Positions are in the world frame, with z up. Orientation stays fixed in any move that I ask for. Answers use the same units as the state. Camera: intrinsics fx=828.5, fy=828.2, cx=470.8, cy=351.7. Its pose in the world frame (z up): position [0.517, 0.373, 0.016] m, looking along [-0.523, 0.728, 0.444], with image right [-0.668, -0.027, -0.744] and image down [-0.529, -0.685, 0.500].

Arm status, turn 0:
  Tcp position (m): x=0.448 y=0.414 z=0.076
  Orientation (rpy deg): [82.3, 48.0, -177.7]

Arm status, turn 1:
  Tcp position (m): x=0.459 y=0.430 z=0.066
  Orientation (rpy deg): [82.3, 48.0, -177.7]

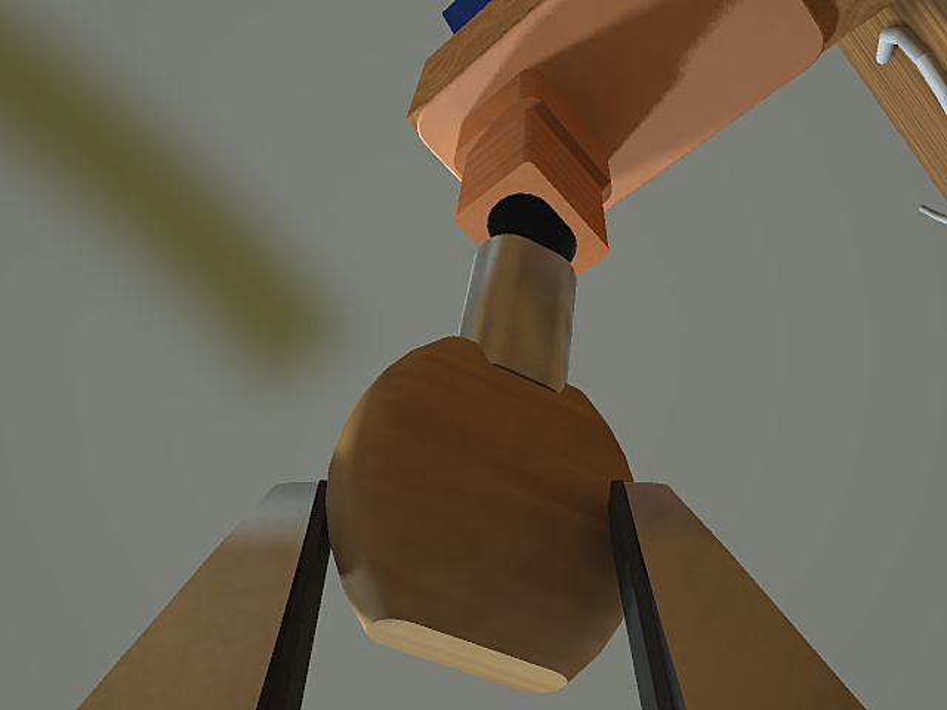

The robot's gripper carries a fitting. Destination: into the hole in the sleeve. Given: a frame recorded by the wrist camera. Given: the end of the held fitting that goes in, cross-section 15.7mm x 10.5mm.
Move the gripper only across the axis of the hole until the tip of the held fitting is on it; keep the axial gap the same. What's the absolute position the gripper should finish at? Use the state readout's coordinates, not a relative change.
x=0.456 y=0.430 z=0.067

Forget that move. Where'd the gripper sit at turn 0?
x=0.448 y=0.414 z=0.076
